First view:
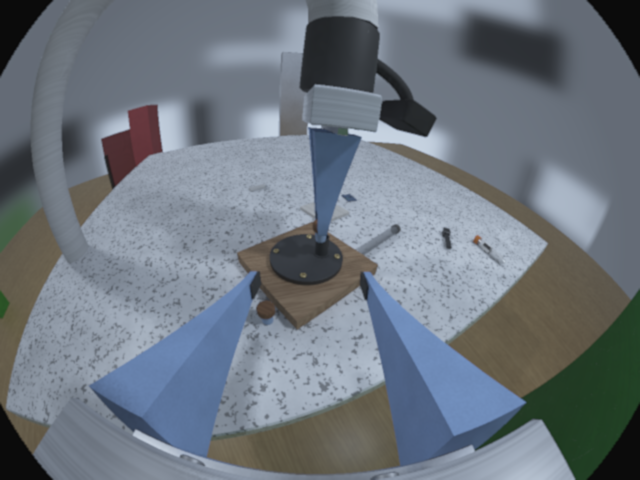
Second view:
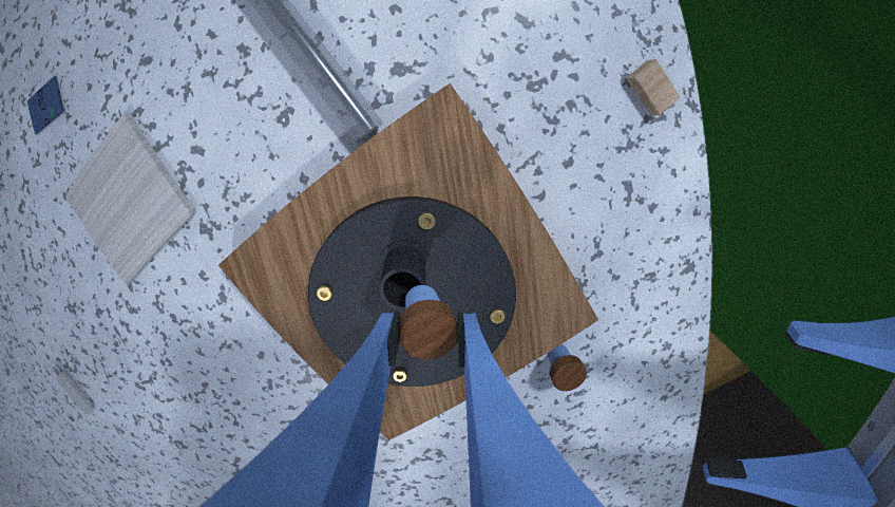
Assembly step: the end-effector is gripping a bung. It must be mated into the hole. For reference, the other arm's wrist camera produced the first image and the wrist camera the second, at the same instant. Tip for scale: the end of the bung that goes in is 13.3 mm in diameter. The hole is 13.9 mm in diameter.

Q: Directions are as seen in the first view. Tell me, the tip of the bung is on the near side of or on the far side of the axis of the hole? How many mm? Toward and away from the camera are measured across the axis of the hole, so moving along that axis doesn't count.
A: 7.2 mm to the near side
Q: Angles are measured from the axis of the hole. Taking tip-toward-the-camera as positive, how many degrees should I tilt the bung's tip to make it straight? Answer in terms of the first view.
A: 7 degrees
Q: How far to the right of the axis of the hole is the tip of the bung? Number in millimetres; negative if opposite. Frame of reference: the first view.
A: -2.2
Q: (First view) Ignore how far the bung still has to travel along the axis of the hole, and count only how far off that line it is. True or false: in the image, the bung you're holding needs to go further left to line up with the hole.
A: False
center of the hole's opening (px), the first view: [322, 236]
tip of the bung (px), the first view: [320, 239]
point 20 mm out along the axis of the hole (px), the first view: [324, 222]
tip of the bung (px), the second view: [421, 299]
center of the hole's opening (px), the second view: [402, 289]
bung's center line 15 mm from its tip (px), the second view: [426, 322]
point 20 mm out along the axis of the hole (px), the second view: [400, 317]
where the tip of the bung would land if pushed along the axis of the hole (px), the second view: [421, 298]
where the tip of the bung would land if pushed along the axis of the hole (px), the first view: [320, 239]
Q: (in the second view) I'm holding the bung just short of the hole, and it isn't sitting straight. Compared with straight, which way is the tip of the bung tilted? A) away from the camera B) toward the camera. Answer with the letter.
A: B
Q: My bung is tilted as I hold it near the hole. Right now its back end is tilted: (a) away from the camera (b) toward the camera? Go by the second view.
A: a
